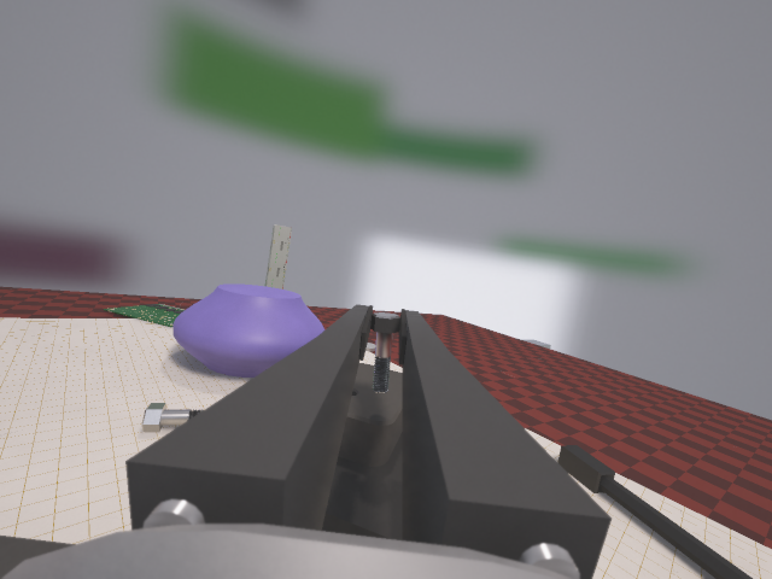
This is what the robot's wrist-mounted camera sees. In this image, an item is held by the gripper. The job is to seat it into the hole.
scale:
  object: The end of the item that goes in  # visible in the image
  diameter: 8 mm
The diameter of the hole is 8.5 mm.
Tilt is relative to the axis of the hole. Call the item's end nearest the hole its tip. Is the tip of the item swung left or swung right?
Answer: It's swung right.
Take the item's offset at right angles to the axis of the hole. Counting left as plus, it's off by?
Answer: -15.3 mm
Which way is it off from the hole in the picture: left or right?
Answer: Right
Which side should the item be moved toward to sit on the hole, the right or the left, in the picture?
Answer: left
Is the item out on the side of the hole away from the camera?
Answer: No
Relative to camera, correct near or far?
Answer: Far
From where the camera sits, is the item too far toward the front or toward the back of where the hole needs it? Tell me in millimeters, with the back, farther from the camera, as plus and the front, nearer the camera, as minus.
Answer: -21.2 mm
